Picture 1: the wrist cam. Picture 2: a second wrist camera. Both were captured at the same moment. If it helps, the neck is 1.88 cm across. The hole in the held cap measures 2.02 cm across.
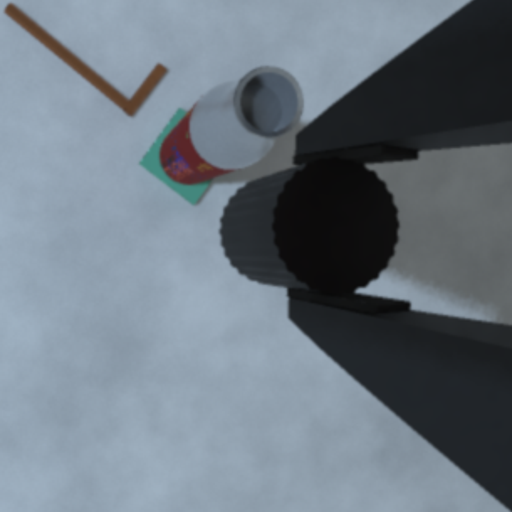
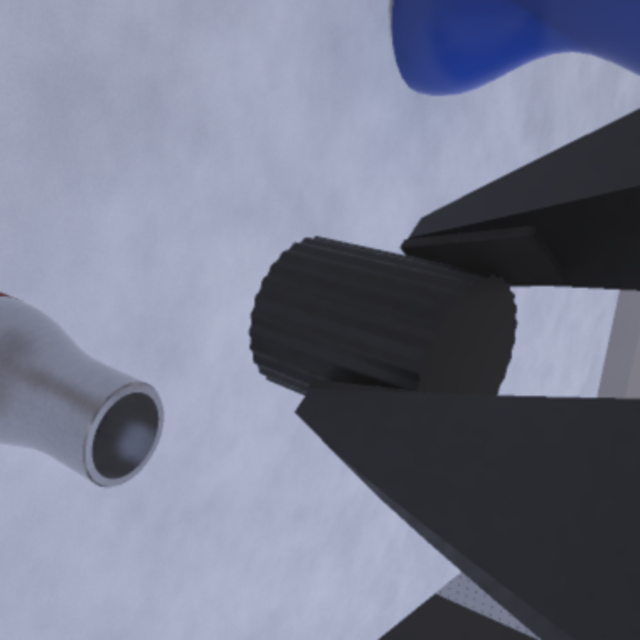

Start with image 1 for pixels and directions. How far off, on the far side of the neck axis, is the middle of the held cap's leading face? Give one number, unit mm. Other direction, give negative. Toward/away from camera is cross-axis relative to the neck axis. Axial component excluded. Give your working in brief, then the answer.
Image 1: leading end at (270, 230), neck at (269, 102)
Image 2: leading end at (301, 312), neck at (126, 436)
Let g be the gap along the axis, d the offset away from image 1's camera, and s the offset downward in image 1
s ≈ 30.6 mm
In image 1 it looks -15.0 mm out along the axis: 0.37 g + 0.89 d - 0.26 s = -15.0
In image 2 it looks 16.4 mm out along the axis: 0.78 g - 0.62 d - 0.07 s = 16.4
Solving: g = 13.1 mm, d = -13.4 mm
Answer: -13.4
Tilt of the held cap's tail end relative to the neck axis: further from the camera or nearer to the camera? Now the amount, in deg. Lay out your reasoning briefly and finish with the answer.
If it were straight, the held cap would be seen about 18° from end-on
It's seen about 24° from end-on
Its tail end leans 24 - 18 = 6° further from the camera, so its leading end points nearer to the camera
Answer: 6 deg further
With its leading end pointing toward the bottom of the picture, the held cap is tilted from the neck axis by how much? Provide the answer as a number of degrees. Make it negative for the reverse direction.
+1
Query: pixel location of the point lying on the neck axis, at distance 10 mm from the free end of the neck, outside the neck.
(282, 93)
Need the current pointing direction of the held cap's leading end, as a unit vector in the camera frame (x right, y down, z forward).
[-0.16, 0.01, 0.99]
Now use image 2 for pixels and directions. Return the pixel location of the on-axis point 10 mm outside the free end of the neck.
(170, 459)
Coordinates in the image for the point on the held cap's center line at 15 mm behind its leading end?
(378, 336)
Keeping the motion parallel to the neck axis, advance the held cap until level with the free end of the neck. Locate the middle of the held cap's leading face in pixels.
(239, 293)
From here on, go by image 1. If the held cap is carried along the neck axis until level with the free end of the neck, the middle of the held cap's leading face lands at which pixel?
(254, 229)
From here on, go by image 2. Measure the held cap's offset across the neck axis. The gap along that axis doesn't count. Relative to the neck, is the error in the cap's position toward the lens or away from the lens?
Away from the lens
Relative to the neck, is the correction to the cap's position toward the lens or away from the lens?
Toward the lens
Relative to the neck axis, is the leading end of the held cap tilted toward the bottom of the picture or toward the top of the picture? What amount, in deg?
1 deg up
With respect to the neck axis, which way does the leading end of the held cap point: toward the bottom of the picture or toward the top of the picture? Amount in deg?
1 deg up
